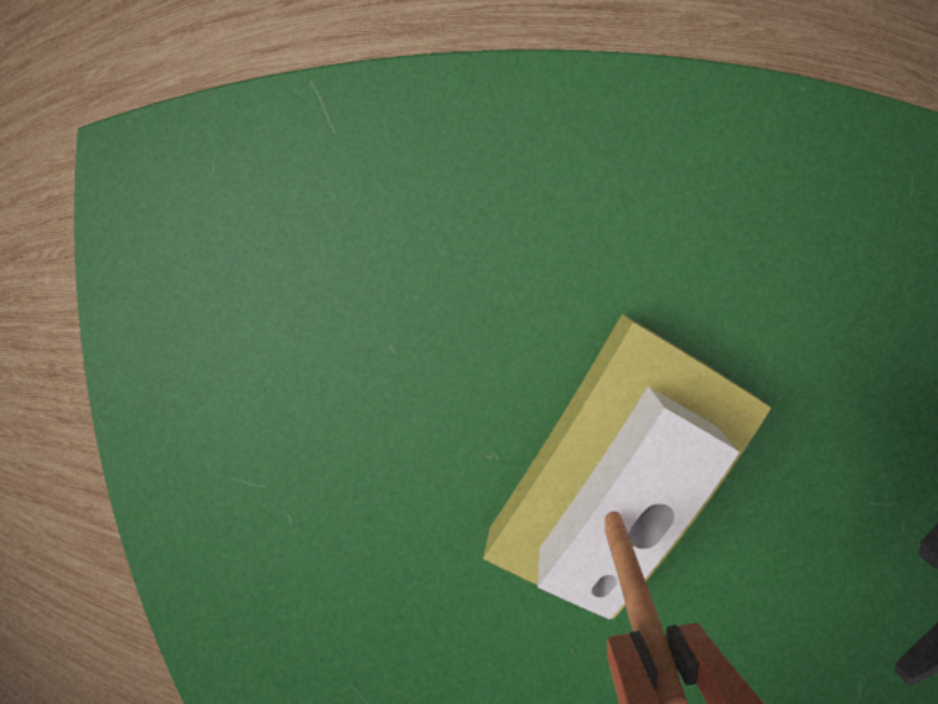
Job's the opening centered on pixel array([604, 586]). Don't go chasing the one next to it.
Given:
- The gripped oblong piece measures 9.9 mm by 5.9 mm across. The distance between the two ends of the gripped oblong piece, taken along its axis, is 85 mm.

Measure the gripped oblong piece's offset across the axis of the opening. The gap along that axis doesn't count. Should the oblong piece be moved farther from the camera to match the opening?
Yes
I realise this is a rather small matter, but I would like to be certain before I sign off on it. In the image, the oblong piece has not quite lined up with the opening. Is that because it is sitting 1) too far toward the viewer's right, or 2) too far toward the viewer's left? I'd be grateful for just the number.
1
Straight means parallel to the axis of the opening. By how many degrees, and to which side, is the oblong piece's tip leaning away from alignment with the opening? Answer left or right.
3 degrees, left
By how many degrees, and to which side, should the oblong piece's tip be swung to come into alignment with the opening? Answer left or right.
3 degrees, right
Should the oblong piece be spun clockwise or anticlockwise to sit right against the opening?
clockwise
